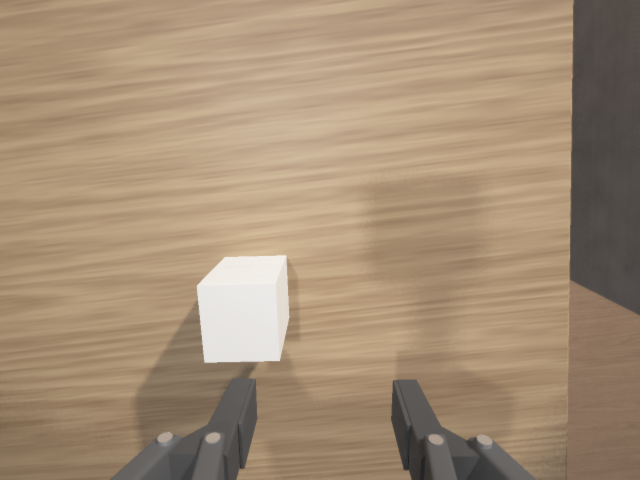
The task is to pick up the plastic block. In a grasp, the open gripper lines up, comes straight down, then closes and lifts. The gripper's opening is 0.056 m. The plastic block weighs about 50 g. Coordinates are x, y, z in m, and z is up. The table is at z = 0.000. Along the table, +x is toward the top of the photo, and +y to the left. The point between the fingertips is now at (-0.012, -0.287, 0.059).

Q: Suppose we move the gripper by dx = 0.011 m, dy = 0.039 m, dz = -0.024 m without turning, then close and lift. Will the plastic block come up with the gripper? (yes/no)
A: yes
